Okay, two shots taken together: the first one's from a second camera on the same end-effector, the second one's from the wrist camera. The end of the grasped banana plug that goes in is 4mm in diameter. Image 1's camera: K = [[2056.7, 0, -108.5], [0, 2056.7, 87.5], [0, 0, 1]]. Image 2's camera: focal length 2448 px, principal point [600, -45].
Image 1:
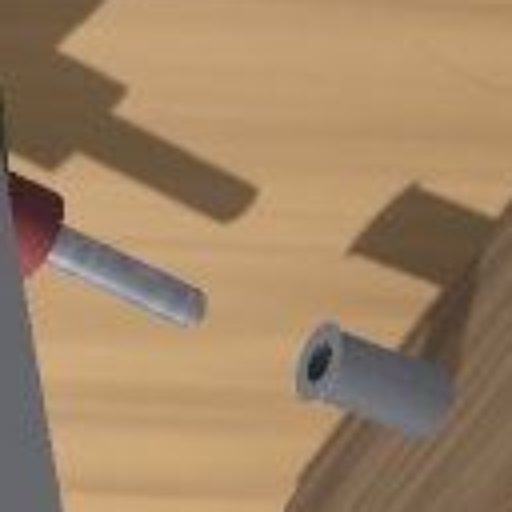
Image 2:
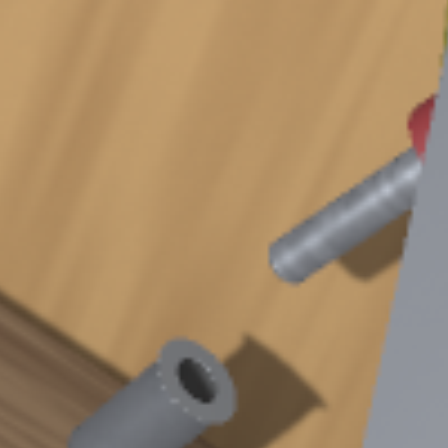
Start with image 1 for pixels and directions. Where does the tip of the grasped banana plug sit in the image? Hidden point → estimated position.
[198, 311]
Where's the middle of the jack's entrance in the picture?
[319, 361]
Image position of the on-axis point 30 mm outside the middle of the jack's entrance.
[37, 257]
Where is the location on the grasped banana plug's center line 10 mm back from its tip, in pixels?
[110, 270]
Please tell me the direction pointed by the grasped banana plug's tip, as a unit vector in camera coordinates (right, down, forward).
[0.86, 0.42, 0.28]
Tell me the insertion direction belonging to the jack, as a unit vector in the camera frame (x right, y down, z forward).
[0.91, 0.35, 0.23]
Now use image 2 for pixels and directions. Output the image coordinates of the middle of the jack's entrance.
[197, 380]
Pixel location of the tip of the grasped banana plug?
[280, 266]
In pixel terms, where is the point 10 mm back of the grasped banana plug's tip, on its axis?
[371, 204]
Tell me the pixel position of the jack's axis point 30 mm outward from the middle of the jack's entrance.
[444, 174]
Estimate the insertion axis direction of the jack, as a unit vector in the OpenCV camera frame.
[-0.70, 0.60, 0.39]
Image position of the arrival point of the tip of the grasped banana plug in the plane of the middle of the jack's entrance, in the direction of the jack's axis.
[188, 345]
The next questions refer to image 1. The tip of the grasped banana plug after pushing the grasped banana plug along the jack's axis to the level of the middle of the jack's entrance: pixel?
[305, 351]
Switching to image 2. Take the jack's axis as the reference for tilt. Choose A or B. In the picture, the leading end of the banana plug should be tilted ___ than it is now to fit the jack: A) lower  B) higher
A
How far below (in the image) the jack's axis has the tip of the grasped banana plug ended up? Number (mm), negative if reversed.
-2.8
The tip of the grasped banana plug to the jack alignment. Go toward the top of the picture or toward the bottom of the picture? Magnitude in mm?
2.8 mm down
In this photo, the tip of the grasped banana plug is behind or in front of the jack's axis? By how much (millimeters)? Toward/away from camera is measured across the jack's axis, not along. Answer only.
2.2 mm behind
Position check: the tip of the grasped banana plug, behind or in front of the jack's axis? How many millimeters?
2.2 mm behind
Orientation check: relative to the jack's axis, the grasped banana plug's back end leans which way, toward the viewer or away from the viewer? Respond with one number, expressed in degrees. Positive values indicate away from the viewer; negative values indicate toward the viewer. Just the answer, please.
2
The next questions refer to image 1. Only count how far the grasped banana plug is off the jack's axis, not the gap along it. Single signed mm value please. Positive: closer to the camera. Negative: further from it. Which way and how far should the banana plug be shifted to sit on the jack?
3.5
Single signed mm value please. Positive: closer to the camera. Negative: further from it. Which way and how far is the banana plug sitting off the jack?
-3.5
